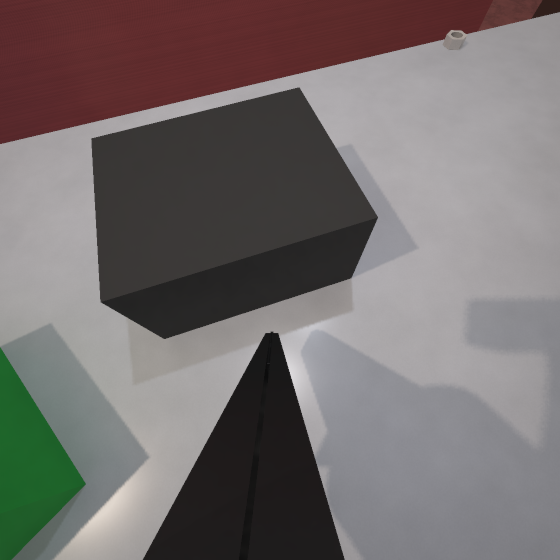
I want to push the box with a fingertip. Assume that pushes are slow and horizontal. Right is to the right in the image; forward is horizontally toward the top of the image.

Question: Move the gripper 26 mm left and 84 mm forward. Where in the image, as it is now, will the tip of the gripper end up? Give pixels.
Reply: (236, 219)

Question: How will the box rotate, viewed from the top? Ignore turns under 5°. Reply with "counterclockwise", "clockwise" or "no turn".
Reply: no turn
